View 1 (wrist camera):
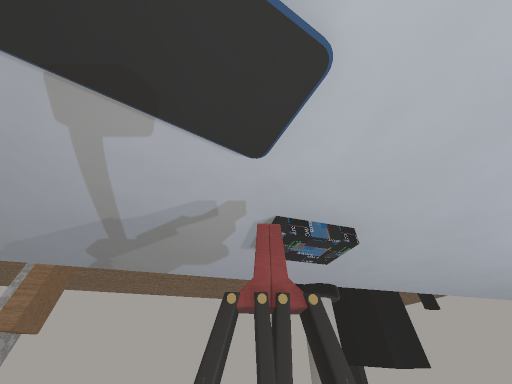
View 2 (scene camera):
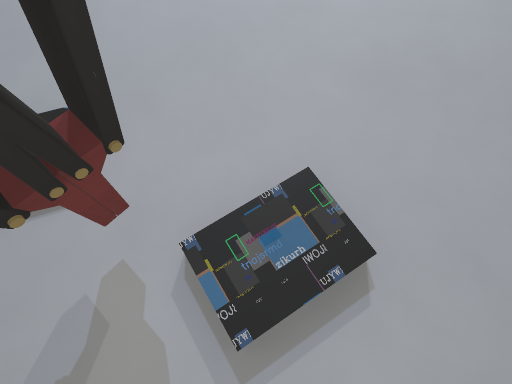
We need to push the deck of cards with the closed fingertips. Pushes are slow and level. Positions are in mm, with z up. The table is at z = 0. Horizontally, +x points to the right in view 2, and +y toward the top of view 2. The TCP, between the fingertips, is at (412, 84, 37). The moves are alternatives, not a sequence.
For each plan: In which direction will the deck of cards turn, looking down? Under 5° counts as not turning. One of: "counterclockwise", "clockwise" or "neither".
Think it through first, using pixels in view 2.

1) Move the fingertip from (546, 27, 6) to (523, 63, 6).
Center of mass: (276, 251)
Path: (368, 325) to (319, 256)
Looking along the push, its line passes 19 mm right of the center of mass.
Pushing on the right turns it counterclockwise.
Answer: counterclockwise

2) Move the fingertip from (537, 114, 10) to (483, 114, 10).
Center of mass: (276, 251)
Path: (336, 172) to (249, 173)
Looking along the push, its line passes 48 mm right of the center of mass.
Pushing on the right turns it counterclockwise.
Answer: counterclockwise

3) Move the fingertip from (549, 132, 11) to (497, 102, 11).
Center of mass: (276, 251)
Path: (351, 147) to (273, 190)
Looking along the push, its line passes 32 mm right of the center of mass.
Pushing on the right turns it counterclockwise.
Answer: counterclockwise
